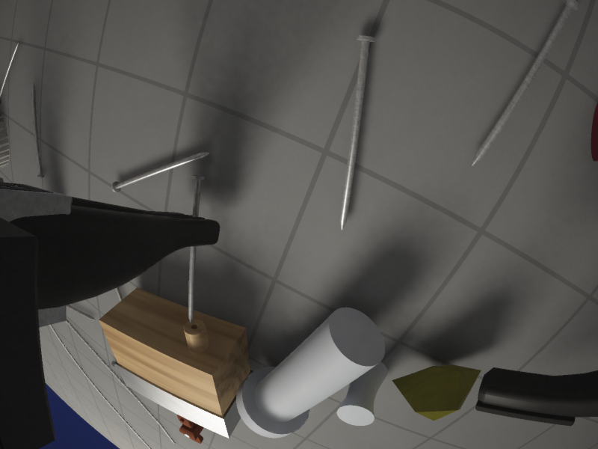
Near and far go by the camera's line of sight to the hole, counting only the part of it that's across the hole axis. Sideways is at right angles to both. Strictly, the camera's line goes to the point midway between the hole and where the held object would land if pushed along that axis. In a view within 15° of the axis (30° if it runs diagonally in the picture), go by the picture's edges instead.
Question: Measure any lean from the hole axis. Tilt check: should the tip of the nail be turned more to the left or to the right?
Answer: right
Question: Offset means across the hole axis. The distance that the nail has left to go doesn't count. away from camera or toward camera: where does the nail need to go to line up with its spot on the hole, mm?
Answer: toward camera, 1.2 mm
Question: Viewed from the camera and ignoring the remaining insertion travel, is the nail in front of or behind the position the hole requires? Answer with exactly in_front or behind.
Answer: behind
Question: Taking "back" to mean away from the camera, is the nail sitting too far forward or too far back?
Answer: too far back
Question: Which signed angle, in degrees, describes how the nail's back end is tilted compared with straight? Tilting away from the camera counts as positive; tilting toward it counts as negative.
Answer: +12°
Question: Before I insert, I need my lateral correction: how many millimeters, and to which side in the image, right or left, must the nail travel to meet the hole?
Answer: 1.2 mm, right
